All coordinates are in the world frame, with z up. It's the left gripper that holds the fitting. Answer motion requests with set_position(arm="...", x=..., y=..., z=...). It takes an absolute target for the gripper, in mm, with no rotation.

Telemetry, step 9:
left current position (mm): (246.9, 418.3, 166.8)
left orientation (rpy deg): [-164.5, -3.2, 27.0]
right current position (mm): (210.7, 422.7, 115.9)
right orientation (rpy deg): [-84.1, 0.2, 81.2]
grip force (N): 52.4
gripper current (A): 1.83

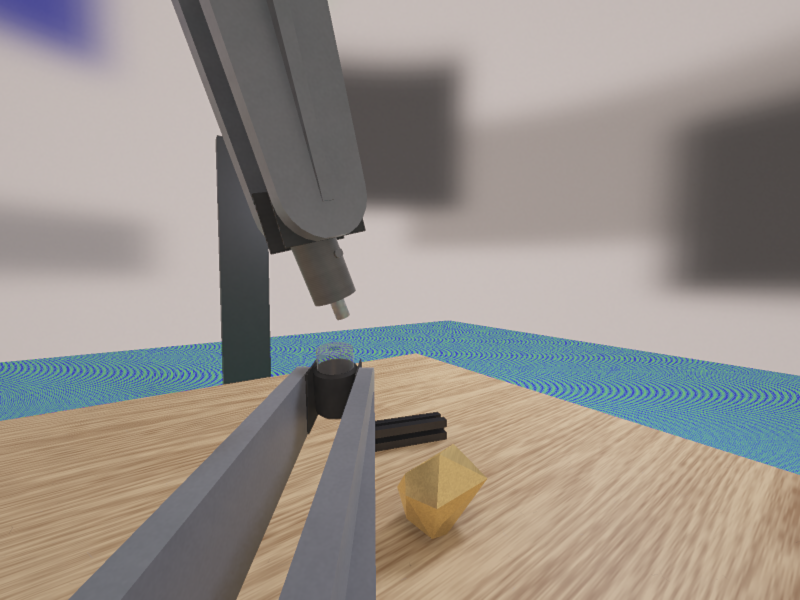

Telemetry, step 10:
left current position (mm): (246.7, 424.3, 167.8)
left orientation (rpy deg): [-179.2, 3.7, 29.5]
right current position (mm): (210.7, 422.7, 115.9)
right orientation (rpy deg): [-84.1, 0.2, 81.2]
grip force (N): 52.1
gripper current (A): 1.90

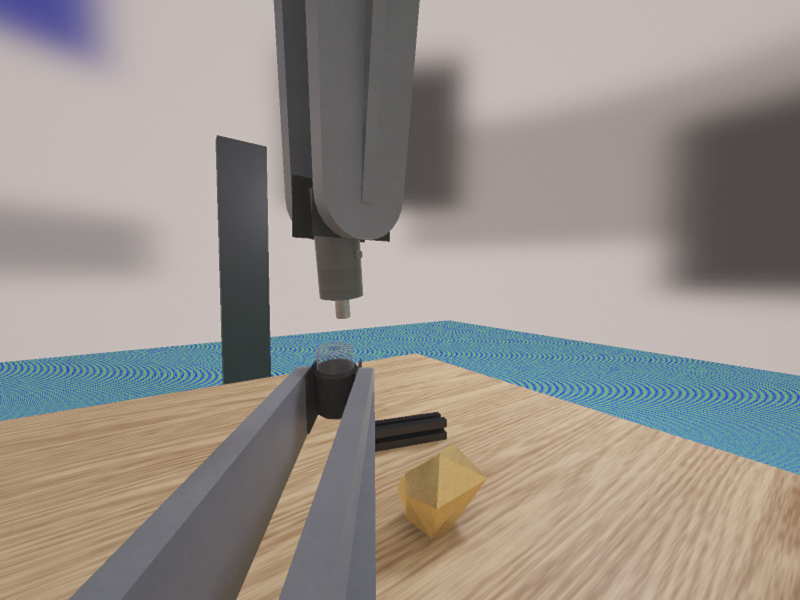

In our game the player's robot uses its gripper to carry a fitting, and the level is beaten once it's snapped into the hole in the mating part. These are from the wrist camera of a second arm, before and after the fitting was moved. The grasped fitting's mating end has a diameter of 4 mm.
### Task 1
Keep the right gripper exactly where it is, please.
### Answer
set_position(arm="right", x=210.7, y=422.7, z=115.9)

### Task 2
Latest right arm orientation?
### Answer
[-84.1, 0.2, 81.2]

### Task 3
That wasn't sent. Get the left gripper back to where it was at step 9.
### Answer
set_position(arm="left", x=246.9, y=418.3, z=166.8)
